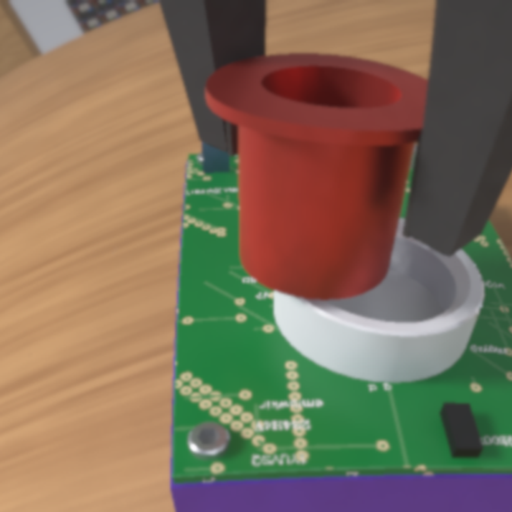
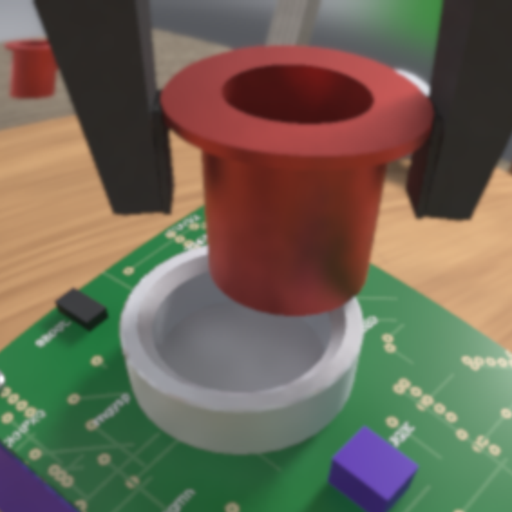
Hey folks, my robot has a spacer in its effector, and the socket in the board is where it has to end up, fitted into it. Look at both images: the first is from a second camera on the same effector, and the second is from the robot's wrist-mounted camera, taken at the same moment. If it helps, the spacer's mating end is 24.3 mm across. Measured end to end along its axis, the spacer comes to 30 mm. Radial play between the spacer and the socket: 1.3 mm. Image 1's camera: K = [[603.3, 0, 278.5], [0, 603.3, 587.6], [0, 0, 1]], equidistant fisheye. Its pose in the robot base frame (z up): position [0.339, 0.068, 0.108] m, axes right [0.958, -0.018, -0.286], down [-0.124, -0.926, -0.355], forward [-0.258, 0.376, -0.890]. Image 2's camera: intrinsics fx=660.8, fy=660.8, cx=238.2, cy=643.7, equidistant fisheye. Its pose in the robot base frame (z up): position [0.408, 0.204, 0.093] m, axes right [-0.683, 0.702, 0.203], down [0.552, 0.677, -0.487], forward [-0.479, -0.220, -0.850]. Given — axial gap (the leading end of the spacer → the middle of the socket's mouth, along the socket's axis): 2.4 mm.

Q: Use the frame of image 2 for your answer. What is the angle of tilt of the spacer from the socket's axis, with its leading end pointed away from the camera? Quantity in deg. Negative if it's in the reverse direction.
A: 0
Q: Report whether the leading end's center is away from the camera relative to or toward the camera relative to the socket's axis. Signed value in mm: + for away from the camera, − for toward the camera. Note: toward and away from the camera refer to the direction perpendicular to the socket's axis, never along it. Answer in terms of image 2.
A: 9.7
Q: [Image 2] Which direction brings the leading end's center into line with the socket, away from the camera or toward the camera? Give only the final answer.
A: toward
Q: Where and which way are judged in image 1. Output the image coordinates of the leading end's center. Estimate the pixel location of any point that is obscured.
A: (315, 254)
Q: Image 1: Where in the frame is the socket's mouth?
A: (382, 264)
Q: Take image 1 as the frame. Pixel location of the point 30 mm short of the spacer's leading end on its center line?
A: (331, 86)
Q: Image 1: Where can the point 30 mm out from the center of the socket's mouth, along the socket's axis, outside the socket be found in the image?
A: (413, 105)
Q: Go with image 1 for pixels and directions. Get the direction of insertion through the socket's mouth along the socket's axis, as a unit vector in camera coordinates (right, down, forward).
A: [-0.04, 0.39, 0.92]
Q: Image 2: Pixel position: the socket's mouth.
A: (241, 314)
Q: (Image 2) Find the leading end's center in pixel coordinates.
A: (288, 262)
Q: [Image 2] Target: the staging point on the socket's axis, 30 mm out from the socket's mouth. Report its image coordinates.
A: (238, 144)
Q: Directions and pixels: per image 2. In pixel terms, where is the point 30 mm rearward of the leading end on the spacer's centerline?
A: (297, 93)
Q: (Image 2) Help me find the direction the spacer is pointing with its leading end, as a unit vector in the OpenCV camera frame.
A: [0.01, 0.27, 0.96]
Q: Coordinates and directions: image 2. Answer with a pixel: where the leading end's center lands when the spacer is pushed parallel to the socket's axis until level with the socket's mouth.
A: (287, 273)
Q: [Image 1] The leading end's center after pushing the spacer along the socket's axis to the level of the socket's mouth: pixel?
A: (313, 266)
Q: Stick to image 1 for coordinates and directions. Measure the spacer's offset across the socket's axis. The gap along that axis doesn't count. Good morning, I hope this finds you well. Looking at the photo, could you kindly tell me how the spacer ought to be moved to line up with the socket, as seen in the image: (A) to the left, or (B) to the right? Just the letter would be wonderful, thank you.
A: B
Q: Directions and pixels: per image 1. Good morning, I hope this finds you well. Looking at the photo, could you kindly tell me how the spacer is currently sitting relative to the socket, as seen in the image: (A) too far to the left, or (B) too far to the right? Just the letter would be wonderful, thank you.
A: A
